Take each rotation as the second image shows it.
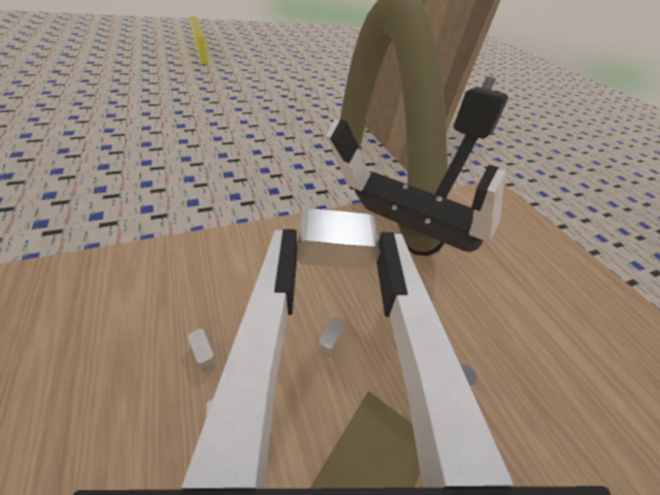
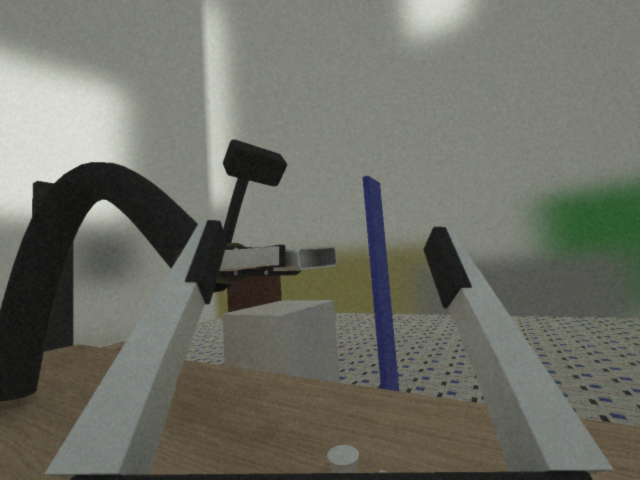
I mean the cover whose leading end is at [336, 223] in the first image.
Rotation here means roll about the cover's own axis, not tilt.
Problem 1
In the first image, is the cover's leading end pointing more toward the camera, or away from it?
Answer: away
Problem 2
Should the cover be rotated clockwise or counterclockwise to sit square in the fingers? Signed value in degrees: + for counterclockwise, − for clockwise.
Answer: -5
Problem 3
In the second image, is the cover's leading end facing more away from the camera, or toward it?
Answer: toward
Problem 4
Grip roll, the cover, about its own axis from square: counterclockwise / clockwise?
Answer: counterclockwise
